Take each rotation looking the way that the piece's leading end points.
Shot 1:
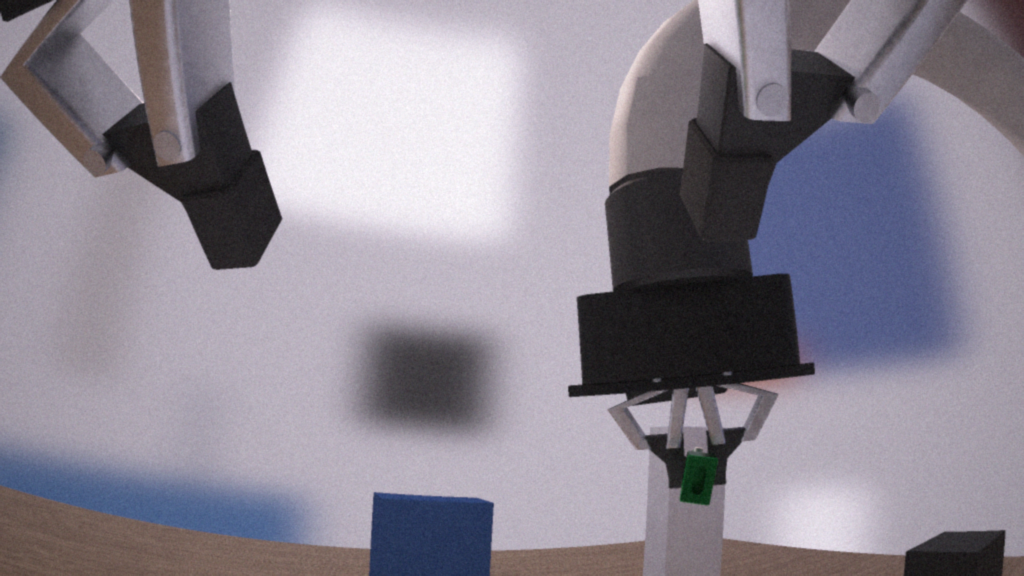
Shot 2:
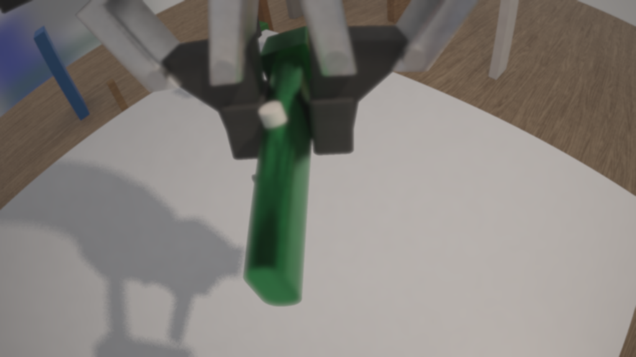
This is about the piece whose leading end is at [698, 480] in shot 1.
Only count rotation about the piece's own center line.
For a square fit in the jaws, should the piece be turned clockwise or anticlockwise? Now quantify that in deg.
clockwise, 12 deg
